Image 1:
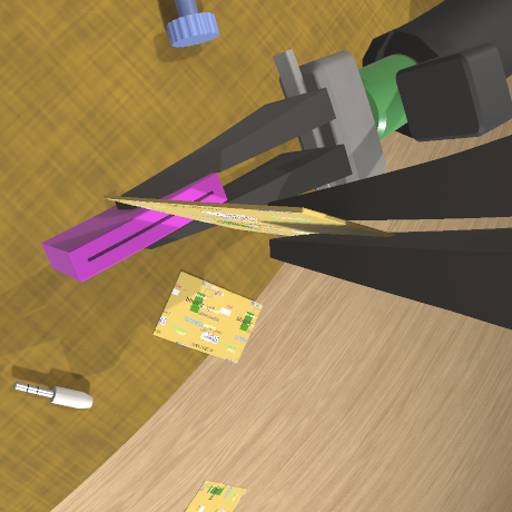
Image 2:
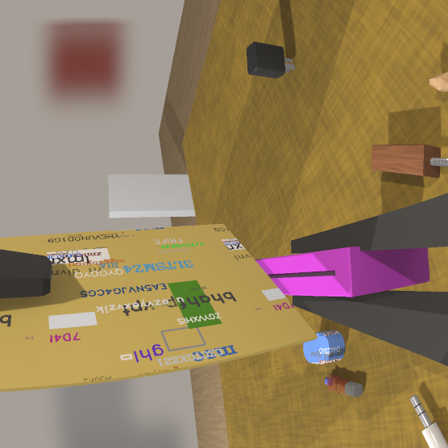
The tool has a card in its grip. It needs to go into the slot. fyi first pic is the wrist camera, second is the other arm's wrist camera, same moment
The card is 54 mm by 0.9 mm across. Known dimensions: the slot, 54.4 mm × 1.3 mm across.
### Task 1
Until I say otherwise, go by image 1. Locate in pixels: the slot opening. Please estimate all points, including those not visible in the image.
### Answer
(154, 224)
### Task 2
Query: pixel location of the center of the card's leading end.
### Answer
(174, 213)
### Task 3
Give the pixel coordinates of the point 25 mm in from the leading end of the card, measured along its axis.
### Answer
(217, 218)
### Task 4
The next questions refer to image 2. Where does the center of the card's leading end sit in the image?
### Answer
(263, 270)
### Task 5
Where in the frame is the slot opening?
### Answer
(273, 276)
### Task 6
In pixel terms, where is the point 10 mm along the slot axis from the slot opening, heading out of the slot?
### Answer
(245, 278)
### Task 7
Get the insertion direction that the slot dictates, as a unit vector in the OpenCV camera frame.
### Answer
[0.97, -0.03, 0.25]
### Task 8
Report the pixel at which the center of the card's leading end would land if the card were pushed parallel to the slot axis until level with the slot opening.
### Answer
(283, 269)
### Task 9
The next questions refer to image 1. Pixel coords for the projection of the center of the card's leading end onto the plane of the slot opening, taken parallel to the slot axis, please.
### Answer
(165, 213)
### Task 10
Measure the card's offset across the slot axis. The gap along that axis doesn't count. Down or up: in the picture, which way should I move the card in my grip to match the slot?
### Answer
down
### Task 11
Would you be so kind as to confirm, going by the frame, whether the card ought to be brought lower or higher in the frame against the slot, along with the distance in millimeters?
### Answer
Lower, 4 mm
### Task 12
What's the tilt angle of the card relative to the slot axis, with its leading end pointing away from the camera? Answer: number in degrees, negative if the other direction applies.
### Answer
-1.3
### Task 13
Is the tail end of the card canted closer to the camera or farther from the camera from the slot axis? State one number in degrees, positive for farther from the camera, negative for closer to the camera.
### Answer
1.3
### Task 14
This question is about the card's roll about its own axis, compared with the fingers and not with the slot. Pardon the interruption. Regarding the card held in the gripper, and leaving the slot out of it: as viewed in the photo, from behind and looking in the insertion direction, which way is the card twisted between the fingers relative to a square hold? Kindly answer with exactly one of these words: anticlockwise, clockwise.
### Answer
clockwise
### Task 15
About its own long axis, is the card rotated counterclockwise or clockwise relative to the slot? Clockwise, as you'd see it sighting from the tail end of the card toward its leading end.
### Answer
Clockwise
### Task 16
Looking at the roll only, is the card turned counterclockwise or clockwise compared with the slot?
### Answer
Clockwise
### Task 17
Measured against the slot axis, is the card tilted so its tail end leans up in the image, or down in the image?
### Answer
Down
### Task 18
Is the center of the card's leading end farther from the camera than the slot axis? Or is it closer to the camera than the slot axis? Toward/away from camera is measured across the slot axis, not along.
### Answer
Farther
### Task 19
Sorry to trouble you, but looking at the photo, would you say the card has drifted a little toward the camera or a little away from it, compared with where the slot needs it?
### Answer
away
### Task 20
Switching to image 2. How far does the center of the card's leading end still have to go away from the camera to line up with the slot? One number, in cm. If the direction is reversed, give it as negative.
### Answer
0.5
